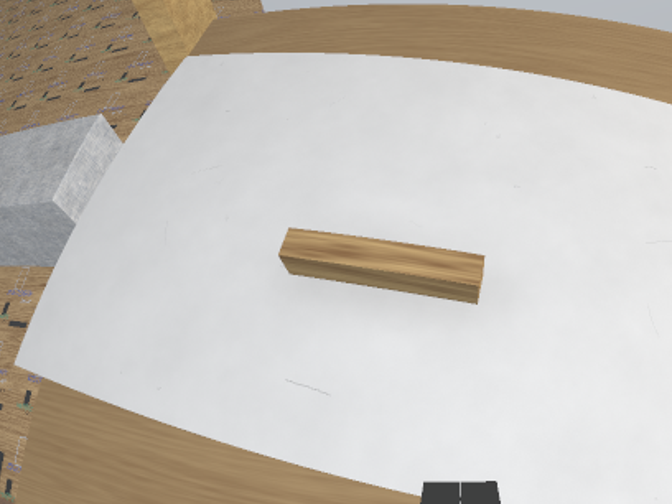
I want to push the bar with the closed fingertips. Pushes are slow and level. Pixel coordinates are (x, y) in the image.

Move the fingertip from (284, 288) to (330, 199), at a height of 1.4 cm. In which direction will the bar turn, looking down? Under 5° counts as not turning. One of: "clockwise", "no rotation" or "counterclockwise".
clockwise

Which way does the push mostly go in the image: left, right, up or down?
up
